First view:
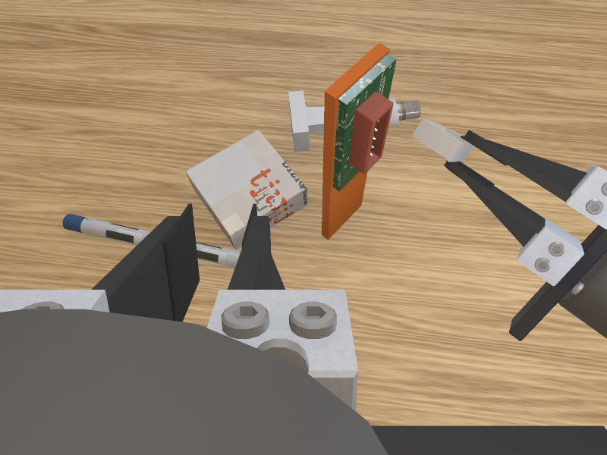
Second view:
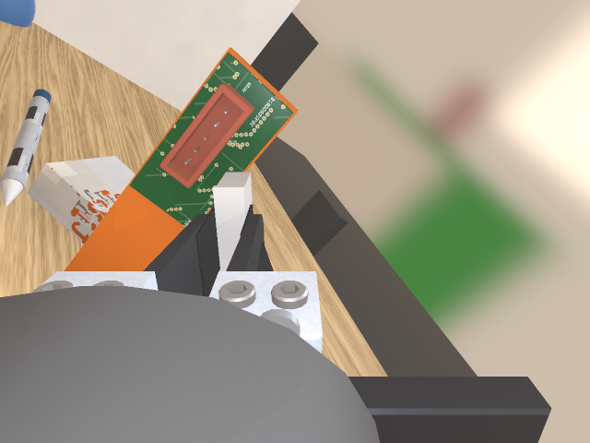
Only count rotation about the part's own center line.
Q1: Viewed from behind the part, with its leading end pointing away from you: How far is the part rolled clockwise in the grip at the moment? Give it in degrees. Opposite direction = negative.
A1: 0
